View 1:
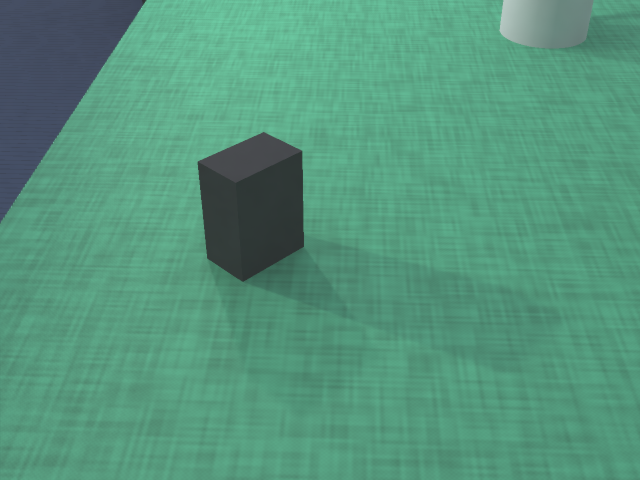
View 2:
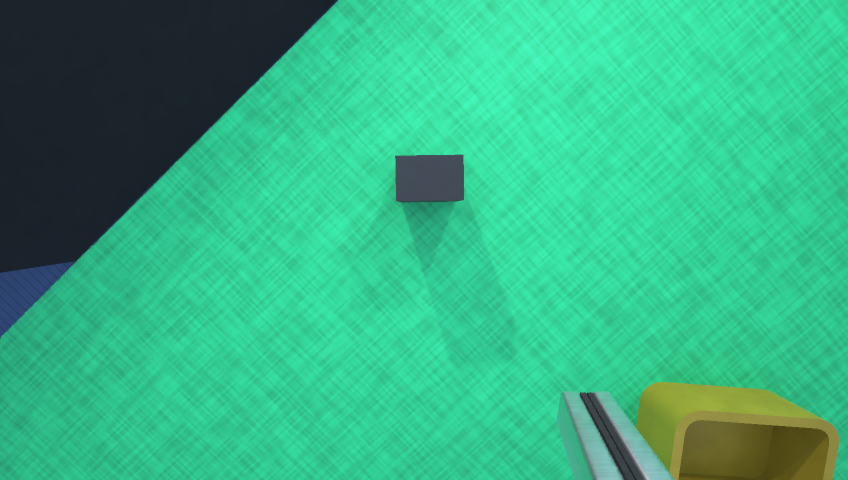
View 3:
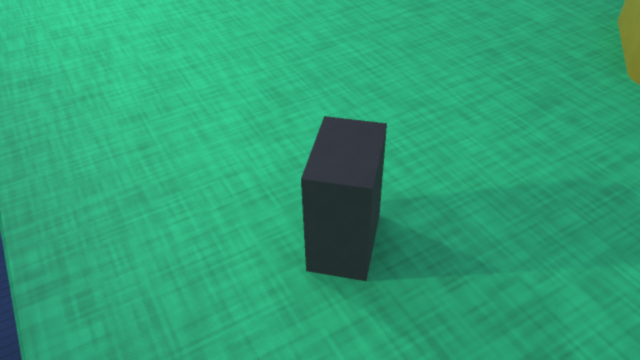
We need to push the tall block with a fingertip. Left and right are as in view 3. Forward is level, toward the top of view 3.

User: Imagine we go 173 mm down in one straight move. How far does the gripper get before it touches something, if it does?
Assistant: All the way
